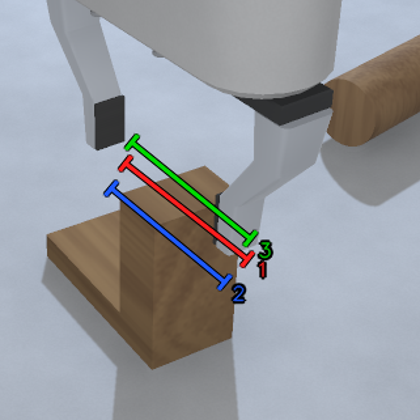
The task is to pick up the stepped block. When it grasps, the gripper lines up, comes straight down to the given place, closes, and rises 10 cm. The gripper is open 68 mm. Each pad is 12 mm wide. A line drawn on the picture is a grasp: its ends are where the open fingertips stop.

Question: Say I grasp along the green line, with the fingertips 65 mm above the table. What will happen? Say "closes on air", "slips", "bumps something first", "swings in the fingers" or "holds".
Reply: closes on air
